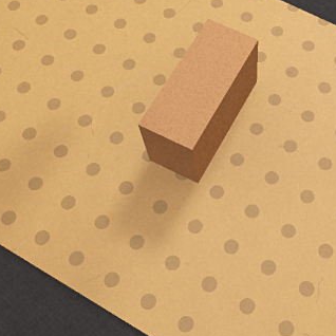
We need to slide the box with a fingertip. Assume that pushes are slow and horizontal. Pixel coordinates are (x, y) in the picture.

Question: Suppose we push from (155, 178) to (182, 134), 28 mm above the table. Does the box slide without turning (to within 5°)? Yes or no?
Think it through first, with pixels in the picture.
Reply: In the picture, it goes mostly up.
The center of mass is at (203, 101).
The push's line passes through the center of mass.
Pushing up, through the center of mass, slides it with almost no turn.
Answer: Yes
